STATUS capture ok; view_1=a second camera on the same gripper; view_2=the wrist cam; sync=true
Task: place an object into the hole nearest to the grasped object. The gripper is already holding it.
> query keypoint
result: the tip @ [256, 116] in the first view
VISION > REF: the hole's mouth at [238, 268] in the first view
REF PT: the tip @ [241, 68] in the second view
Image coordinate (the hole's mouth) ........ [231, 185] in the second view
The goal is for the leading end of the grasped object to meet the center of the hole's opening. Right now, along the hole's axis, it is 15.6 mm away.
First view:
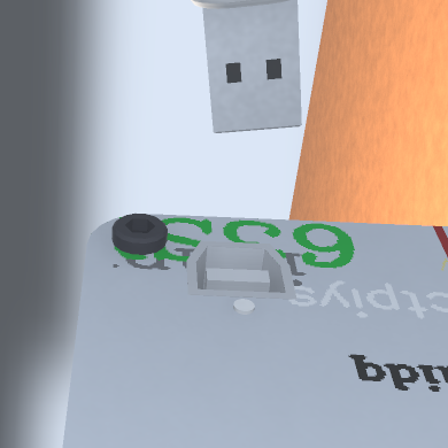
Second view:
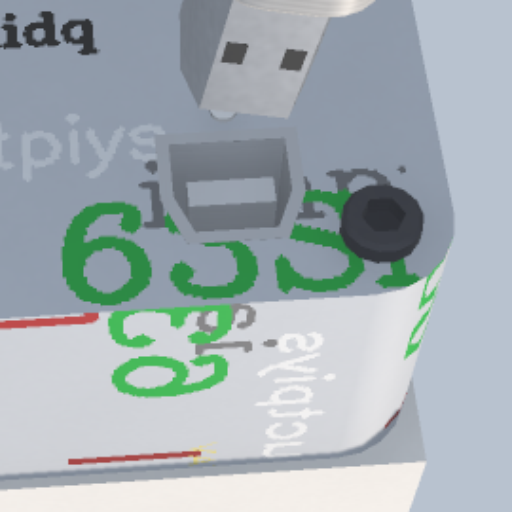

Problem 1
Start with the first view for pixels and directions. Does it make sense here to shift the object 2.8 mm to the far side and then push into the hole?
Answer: Not yet. That move goes the wrong way. Swing the object's rear end 10° right, pivoting on its tip. Turn it 4° counterclockwise, as seen from its rear end. Shift the object 2.8 mm to the near side. Then push it straight in.
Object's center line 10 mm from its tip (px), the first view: [250, 10]
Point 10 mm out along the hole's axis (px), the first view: [249, 182]
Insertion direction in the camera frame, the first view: [-0.03, 0.82, 0.57]
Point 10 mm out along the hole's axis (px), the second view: [238, 93]
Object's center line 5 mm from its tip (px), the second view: [259, 15]
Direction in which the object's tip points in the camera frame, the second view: [-0.17, 0.41, 0.90]
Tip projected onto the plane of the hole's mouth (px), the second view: [231, 216]
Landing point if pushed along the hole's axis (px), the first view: [239, 254]
